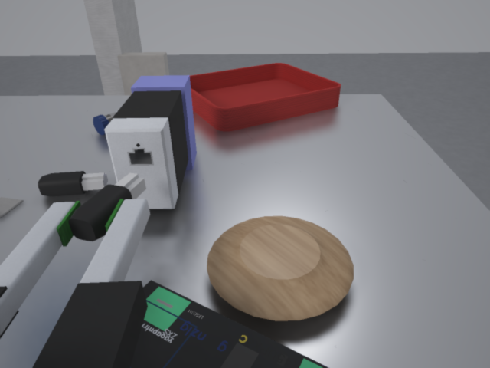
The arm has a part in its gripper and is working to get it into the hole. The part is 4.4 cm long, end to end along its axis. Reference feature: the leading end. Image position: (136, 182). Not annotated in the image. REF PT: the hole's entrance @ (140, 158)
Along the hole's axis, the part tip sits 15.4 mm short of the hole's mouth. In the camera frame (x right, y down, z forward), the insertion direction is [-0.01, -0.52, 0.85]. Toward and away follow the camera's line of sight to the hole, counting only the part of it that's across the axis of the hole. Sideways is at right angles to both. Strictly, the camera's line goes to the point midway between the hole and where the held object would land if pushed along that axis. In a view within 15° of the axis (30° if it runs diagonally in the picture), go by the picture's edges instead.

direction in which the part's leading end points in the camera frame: [0.31, -0.49, 0.81]
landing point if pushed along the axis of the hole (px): (142, 168)
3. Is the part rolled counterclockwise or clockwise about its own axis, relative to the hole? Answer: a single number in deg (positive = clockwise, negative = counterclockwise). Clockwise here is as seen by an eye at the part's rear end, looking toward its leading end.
-2
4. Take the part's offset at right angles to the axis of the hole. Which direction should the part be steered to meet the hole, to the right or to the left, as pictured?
It should be steered to the left.
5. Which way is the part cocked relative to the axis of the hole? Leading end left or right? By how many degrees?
16 degrees right
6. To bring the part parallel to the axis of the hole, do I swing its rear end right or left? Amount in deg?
16 degrees right
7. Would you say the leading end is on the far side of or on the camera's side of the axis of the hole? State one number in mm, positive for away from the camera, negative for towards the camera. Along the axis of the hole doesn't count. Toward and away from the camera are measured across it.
5
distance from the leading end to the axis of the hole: 6 mm
